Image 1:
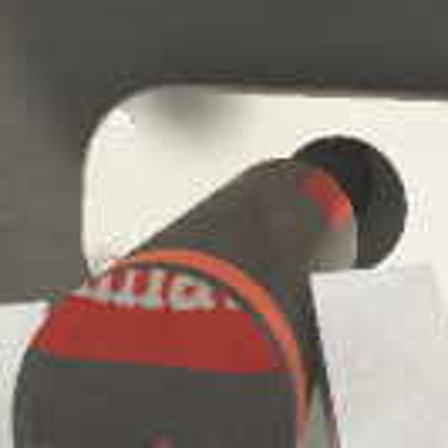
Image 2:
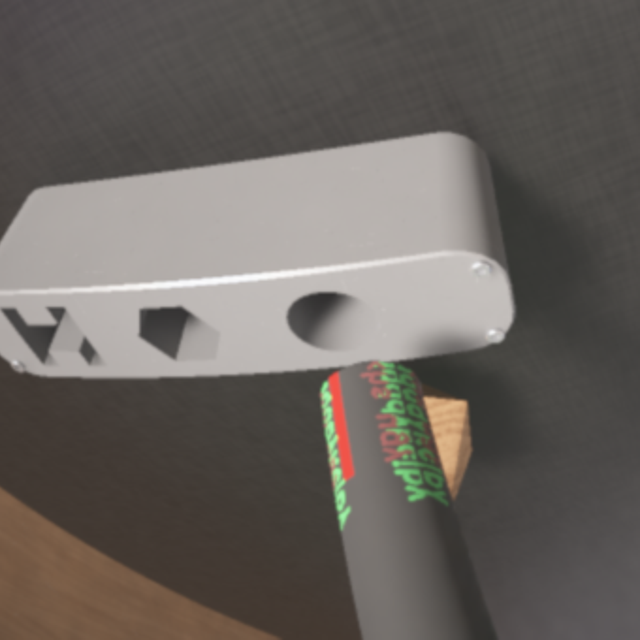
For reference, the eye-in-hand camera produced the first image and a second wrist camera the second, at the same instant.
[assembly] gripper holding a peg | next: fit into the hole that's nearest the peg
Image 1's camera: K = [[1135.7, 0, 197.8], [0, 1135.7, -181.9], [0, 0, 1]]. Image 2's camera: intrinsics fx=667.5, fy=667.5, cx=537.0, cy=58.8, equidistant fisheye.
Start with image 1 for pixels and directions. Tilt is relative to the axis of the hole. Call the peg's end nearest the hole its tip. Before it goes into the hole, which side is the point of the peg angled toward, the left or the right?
It's angled toward the right.
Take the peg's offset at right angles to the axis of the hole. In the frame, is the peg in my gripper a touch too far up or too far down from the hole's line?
down
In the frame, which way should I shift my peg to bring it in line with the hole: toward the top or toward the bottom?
top
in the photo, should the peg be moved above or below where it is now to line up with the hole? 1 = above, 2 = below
1
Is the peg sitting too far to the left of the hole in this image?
Yes
